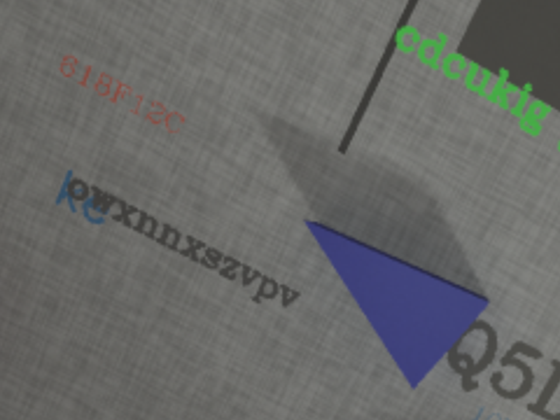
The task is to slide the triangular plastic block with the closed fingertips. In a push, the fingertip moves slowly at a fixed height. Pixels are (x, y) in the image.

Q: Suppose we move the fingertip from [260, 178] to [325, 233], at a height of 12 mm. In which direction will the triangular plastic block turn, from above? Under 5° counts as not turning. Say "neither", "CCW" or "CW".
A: neither
